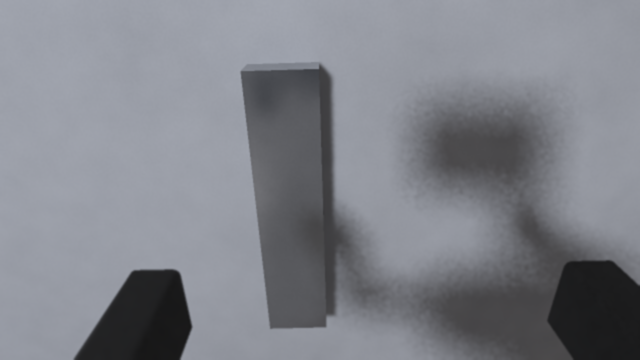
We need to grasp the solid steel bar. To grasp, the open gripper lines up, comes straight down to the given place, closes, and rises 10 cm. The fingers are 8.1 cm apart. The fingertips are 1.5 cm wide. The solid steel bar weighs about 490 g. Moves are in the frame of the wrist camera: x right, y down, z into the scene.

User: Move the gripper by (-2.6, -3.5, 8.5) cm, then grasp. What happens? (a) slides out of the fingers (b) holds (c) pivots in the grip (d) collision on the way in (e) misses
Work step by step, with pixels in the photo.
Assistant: Open fingertips: (193, 160) and (378, 156)
Their height above the table: 1.0 cm
Way in: clear.
The fingers overlap it by 0.5 cm from their tips.
Width at the pads: 2.9 cm
Once gripped, the pads press on it head-on.
Weight: about 490 g
Center of mass: (291, 211), 2.8 cm horizontally from the middle of where it's gripped
The pads can hold that.
Answer: b
